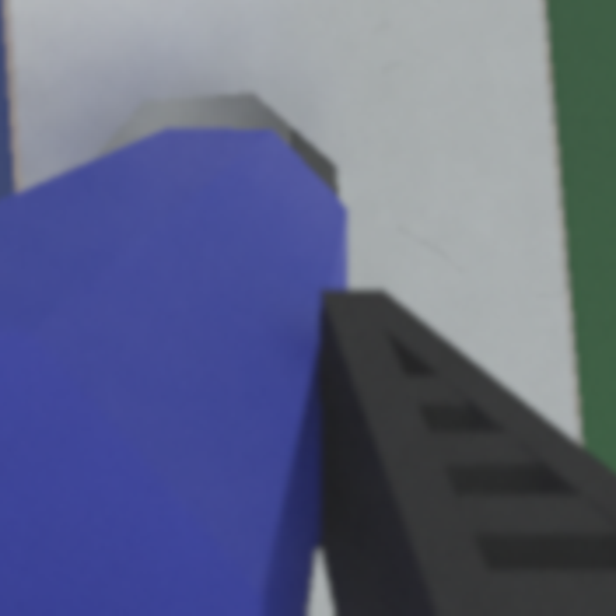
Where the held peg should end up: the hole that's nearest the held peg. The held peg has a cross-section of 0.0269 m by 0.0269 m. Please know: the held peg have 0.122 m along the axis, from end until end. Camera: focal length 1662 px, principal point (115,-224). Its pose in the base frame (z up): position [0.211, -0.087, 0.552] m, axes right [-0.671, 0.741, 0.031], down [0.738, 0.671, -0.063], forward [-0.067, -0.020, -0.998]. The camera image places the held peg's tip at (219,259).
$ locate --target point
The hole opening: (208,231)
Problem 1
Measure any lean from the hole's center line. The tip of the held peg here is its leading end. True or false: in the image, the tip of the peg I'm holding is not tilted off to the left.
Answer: True
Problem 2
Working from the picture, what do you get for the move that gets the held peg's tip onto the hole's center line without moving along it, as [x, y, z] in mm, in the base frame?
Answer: [0.0, 0.0, 0.0]
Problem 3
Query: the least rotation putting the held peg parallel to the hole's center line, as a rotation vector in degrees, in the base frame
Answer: [-12, -4, 0]
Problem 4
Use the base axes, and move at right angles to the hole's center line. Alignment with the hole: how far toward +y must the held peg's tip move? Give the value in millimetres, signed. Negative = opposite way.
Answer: 0.0
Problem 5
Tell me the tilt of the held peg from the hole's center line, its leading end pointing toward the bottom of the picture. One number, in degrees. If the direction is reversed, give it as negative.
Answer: 5
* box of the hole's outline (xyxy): [71, 93, 344, 371]
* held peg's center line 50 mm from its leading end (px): (154,346)
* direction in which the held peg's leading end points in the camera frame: [0.16, 0.15, 0.98]
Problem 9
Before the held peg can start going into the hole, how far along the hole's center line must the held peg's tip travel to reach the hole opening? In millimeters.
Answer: Hard to tell from nearly end-on: probably 10 to 30 mm. A side view would help.
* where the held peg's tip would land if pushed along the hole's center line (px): (208,231)
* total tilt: 12°
